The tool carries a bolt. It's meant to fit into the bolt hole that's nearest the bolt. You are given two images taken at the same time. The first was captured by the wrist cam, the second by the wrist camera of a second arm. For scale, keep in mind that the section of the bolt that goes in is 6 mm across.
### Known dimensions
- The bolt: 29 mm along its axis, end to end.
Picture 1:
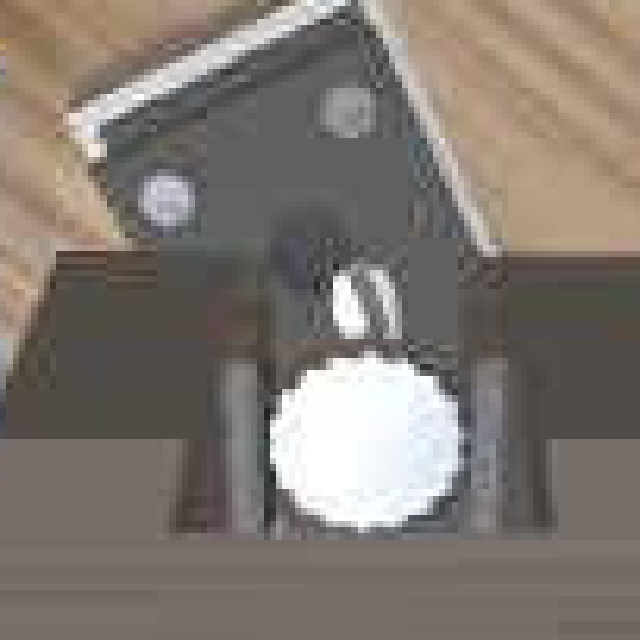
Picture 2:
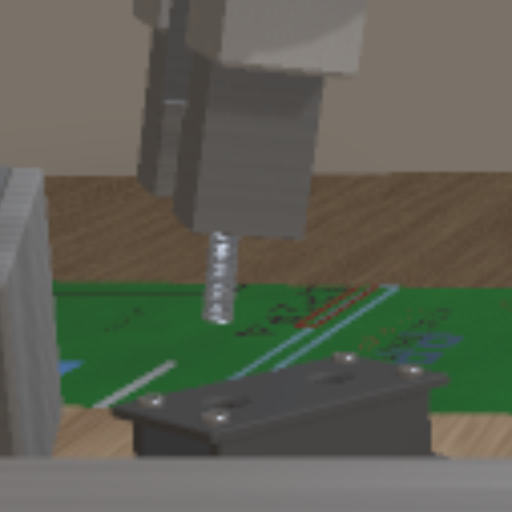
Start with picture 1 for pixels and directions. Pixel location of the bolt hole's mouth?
(319, 249)
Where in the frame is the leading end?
(363, 293)
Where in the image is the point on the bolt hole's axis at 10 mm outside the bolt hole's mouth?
(327, 278)
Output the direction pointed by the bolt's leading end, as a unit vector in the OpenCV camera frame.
[-0.03, -0.46, 0.89]
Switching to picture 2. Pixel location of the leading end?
(217, 319)
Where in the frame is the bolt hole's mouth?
(225, 401)
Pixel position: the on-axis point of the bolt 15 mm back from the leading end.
(223, 242)
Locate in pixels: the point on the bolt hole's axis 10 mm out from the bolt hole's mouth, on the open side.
(223, 350)
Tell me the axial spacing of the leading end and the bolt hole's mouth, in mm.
15.5 mm
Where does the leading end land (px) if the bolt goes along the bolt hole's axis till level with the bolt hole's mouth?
(220, 398)
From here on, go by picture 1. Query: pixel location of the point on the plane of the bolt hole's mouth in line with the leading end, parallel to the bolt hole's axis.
(348, 246)
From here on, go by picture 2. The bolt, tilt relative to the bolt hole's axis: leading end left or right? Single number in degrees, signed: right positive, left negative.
-7
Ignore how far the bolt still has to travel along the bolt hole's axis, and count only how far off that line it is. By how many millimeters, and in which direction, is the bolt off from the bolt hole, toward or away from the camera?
2.7 mm away from the camera
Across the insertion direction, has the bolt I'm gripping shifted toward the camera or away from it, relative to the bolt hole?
It has shifted away from the camera.
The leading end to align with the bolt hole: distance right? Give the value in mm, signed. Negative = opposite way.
0.9
